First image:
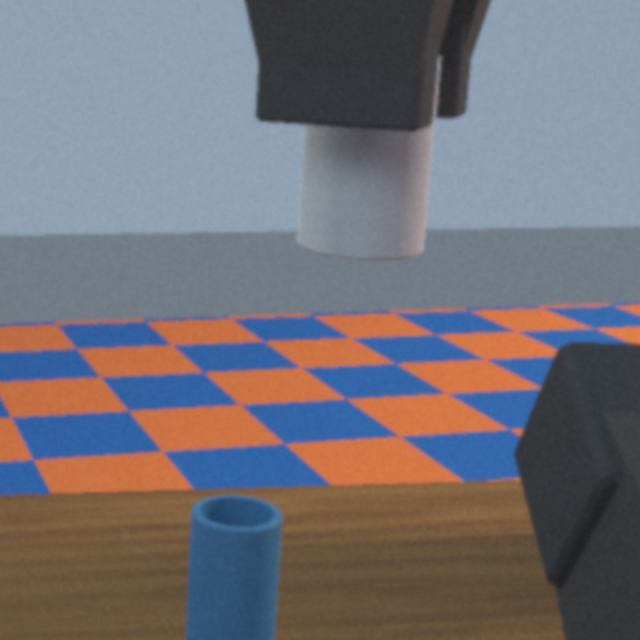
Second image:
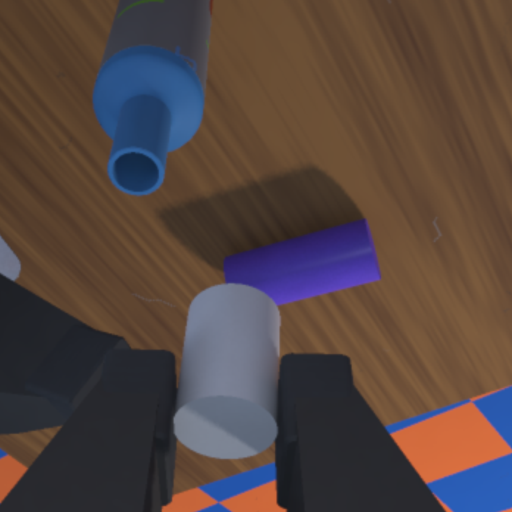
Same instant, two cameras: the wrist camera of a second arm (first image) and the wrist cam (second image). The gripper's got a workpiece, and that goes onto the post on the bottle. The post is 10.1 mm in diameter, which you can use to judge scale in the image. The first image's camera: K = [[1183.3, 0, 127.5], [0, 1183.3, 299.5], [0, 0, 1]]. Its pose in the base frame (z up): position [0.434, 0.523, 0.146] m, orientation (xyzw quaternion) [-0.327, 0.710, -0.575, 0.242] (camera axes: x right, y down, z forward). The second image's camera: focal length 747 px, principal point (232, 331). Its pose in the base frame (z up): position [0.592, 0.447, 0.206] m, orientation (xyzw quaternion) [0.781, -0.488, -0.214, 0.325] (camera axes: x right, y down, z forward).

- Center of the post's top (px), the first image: (237, 511)
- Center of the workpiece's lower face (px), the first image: (359, 246)
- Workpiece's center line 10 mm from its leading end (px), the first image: (366, 161)
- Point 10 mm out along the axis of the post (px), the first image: (241, 425)
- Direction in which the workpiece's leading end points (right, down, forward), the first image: [-0.02, 0.96, 0.26]
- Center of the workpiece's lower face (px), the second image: (234, 316)
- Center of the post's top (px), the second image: (135, 172)
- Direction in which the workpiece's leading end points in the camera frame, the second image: [0.06, -0.72, 0.69]
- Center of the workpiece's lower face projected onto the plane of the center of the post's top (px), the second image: (236, 209)
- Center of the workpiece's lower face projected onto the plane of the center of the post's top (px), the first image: (342, 471)

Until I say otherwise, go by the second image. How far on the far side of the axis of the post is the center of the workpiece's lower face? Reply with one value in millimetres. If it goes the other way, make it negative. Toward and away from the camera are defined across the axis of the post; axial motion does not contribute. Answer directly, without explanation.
+5.6

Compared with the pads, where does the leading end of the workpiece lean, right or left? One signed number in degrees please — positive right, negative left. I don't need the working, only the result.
+2.7

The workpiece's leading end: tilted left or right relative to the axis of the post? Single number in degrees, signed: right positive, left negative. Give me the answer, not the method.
+2.5

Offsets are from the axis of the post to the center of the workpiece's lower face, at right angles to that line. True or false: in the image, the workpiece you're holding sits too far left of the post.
False
